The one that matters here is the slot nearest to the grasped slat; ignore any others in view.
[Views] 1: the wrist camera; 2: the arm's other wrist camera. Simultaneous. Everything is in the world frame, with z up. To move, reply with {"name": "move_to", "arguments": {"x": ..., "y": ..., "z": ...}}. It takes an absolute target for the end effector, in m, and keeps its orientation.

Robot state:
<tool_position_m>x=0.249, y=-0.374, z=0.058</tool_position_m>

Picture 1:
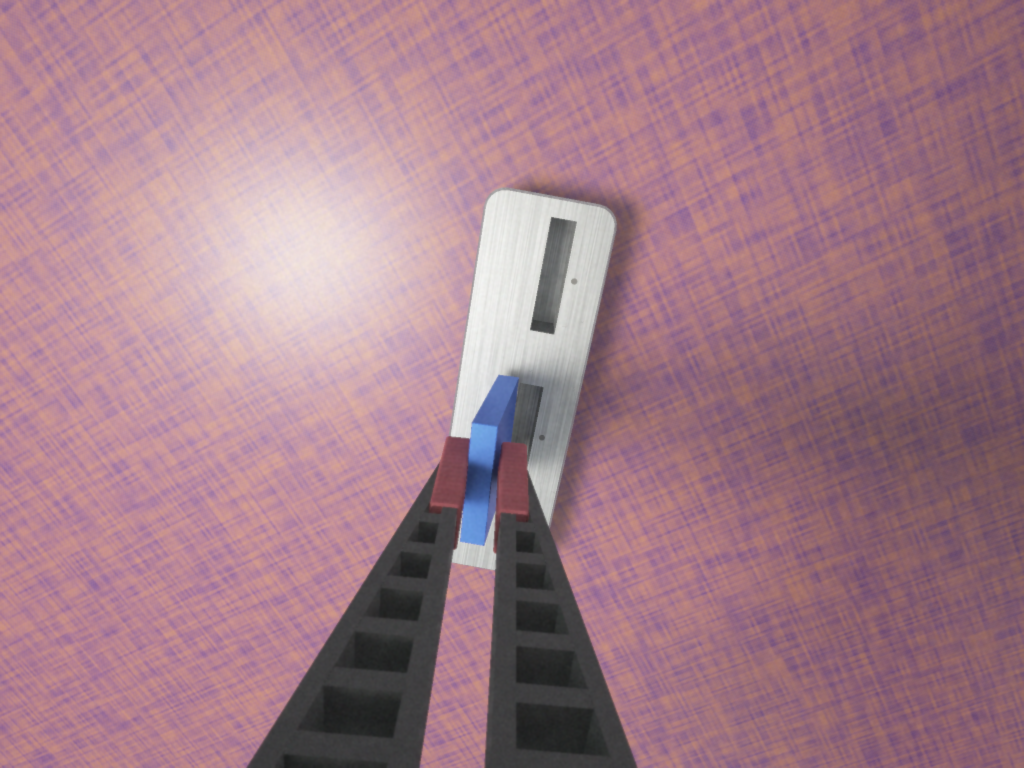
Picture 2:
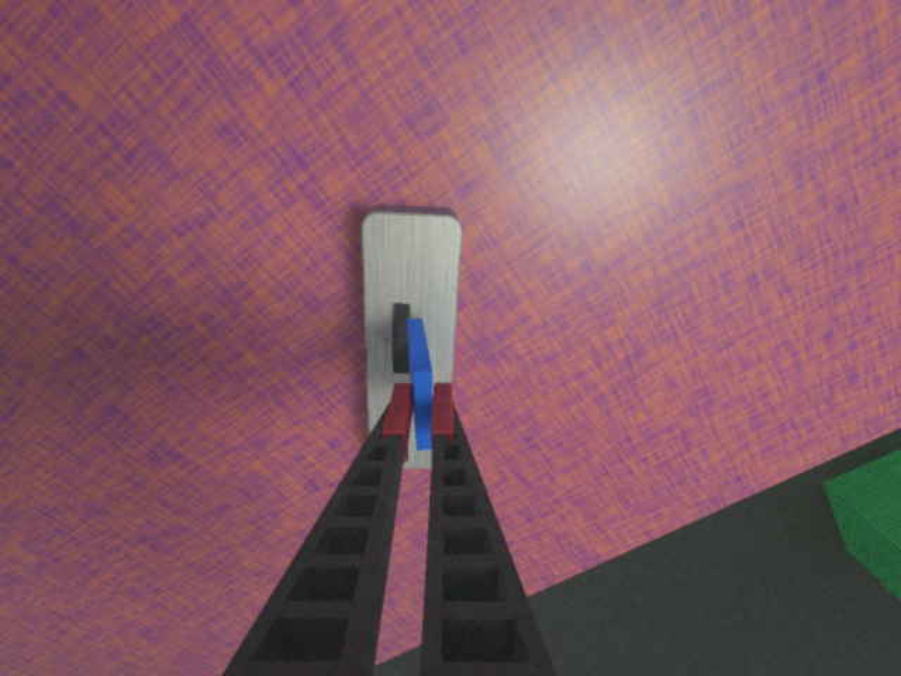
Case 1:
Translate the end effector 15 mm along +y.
{"name": "move_to", "arguments": {"x": 0.249, "y": -0.359, "z": 0.058}}
